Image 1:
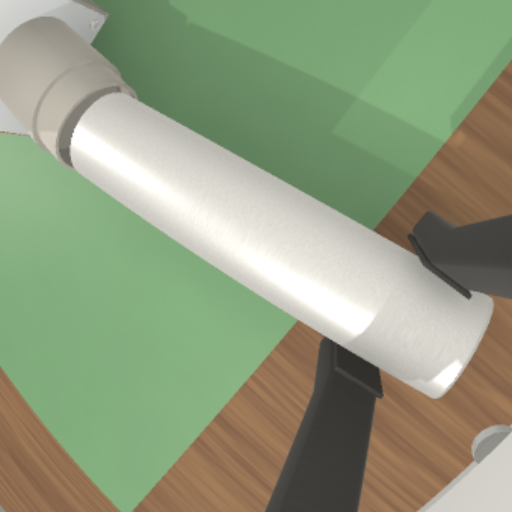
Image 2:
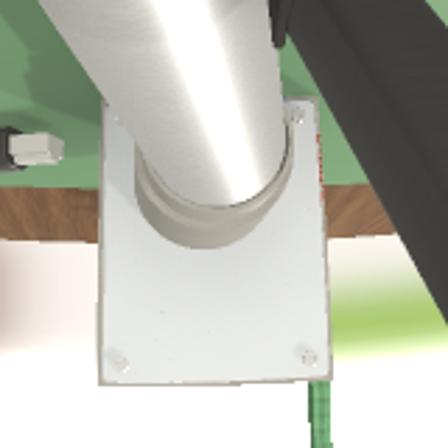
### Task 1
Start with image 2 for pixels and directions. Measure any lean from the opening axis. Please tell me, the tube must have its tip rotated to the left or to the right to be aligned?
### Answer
To the left.
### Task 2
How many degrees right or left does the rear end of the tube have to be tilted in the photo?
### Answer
10° right.
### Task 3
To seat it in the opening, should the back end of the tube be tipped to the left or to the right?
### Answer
right
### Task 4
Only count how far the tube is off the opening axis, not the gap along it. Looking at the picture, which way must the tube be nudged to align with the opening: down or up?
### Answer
Up
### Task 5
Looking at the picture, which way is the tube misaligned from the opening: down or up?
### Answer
Down
